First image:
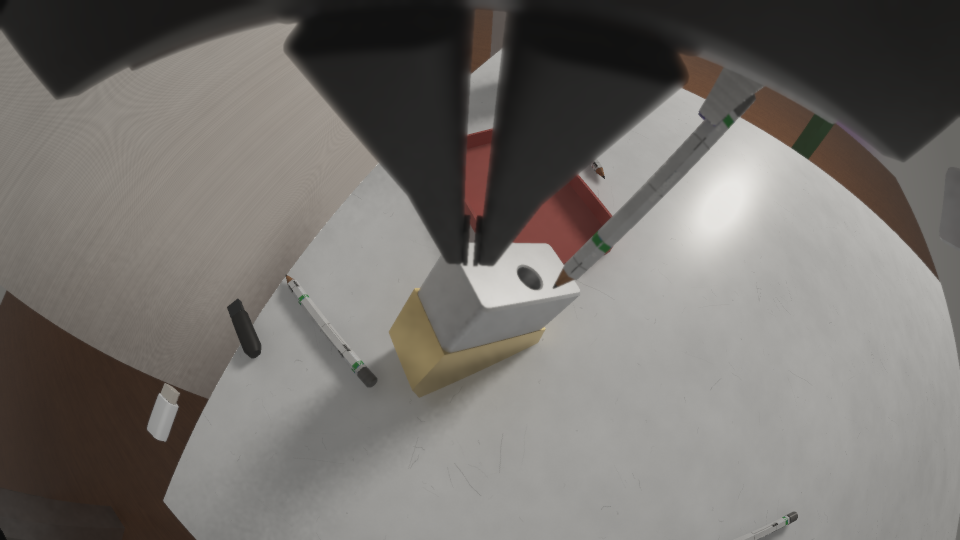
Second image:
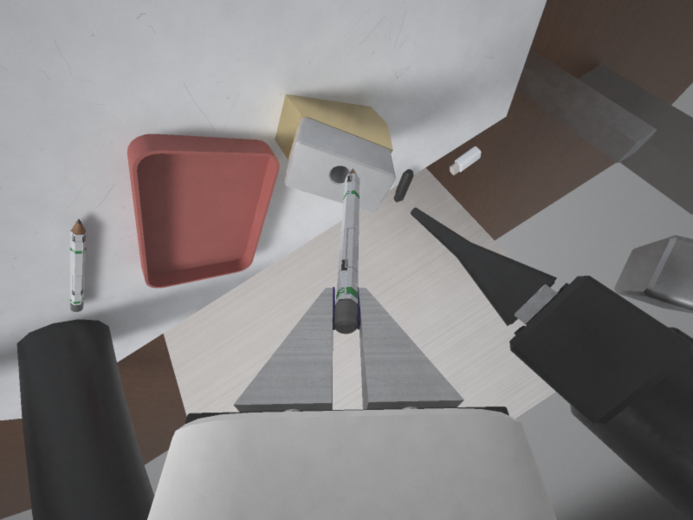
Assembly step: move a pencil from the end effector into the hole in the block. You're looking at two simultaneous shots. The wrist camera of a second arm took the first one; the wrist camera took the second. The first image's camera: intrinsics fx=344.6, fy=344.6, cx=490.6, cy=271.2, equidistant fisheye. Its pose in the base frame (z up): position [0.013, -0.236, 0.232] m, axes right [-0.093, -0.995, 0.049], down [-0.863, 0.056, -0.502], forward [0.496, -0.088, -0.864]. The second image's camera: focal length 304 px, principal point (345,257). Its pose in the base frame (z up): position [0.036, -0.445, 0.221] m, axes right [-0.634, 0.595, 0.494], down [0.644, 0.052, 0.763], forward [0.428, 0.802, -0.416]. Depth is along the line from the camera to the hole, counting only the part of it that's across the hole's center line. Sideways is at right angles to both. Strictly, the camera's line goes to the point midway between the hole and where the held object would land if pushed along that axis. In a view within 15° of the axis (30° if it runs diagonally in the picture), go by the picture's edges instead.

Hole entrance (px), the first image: (530,277)
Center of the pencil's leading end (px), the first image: (553,288)
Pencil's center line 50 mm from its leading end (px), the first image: (629,214)
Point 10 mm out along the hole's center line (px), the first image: (541,264)
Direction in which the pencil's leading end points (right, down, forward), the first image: [-0.55, 0.62, 0.56]
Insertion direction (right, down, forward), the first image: [-0.51, 0.62, 0.60]
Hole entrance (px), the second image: (340,175)
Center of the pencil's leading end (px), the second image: (352,169)
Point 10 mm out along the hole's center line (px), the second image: (340,183)
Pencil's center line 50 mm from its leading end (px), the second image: (350,216)
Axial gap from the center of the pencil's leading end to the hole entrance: 1.07 cm
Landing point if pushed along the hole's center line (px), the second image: (352,160)
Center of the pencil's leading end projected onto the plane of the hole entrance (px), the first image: (539,301)
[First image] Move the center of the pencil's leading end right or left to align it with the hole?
Left
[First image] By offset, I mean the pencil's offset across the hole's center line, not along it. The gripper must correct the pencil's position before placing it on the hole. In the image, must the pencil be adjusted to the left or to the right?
To the left
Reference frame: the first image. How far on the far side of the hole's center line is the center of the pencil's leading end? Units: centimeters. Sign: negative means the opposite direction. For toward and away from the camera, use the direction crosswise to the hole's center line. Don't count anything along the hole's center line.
-0.91
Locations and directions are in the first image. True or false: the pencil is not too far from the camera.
True
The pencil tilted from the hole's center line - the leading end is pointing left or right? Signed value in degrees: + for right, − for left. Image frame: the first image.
-1
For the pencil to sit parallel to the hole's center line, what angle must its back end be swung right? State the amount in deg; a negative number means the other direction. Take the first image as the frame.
-1
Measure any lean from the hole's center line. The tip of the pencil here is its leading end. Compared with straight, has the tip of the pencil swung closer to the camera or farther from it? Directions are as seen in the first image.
closer
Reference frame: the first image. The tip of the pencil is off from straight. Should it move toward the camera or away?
away
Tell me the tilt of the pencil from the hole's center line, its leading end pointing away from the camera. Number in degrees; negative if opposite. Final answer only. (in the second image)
1
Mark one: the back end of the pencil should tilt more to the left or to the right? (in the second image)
right
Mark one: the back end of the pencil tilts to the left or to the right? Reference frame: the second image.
left
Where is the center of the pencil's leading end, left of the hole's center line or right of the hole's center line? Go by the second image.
Right
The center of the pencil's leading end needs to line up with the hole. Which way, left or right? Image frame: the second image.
Left
